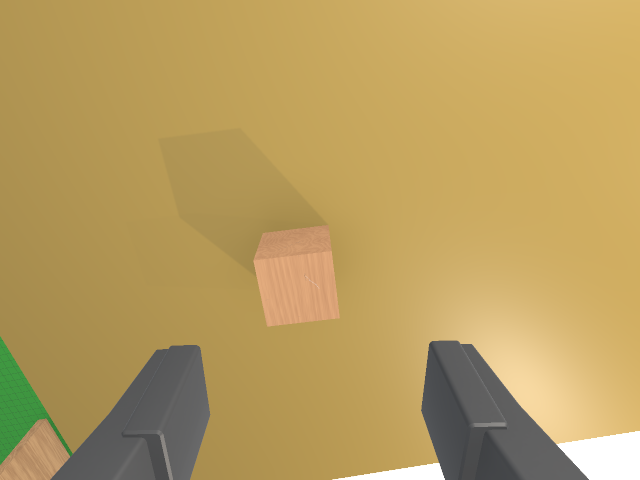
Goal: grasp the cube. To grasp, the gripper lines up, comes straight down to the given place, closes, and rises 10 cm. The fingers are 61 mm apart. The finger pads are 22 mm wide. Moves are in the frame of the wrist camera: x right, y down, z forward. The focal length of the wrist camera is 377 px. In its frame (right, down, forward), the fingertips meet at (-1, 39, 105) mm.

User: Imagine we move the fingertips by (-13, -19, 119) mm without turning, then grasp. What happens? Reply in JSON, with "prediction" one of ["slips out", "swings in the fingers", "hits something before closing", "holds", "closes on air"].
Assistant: {"prediction": "holds"}

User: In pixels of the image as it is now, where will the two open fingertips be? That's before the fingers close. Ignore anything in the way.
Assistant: (244, 273) and (347, 272)
